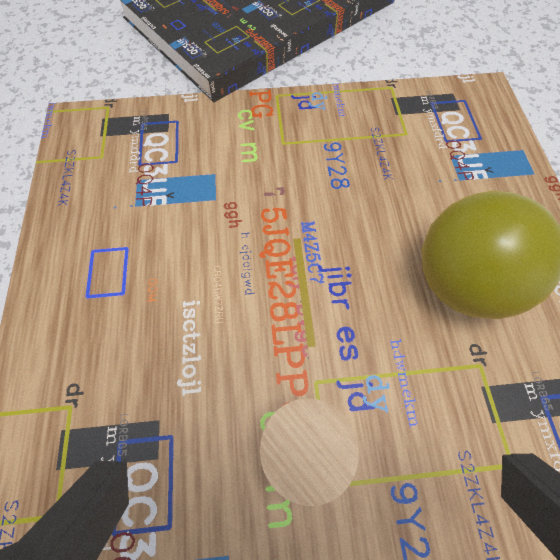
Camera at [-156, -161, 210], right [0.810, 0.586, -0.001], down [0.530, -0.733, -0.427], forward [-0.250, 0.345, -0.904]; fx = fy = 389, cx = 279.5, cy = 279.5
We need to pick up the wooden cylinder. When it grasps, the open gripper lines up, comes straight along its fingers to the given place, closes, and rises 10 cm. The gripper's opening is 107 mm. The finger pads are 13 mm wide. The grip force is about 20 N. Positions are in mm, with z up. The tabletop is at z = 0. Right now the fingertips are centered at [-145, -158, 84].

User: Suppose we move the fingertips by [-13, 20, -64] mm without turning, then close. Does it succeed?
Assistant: Yes.

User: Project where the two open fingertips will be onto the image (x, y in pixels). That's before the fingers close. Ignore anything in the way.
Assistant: [189, 417] and [420, 413]

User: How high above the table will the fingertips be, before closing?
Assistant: 20 mm

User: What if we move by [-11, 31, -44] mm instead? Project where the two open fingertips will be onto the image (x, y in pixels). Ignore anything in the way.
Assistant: [199, 392] and [451, 387]

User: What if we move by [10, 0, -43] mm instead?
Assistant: [186, 494] and [467, 488]

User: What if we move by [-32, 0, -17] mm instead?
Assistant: [80, 420] and [389, 414]

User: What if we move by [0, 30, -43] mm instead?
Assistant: [217, 411] and [475, 407]

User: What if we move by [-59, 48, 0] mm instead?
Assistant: [108, 256] and [398, 251]

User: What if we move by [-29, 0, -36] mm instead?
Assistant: [108, 429] and [383, 424]
